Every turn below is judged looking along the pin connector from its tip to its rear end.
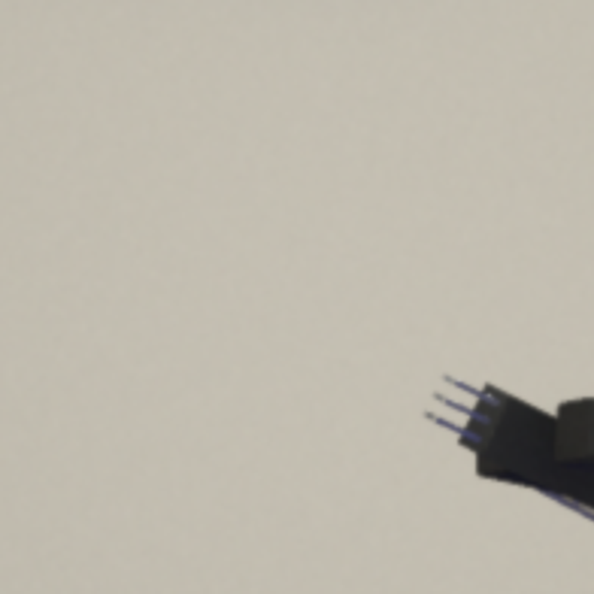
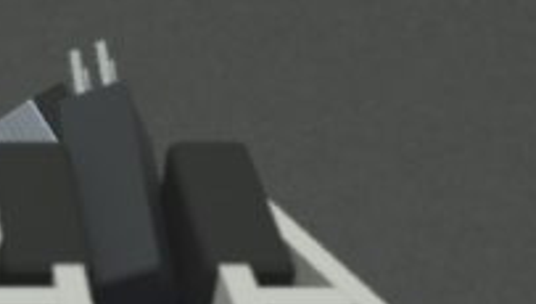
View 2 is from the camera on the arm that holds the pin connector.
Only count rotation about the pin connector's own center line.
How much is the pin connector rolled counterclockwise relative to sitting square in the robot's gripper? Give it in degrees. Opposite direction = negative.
-25

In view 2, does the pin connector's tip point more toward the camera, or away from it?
Away
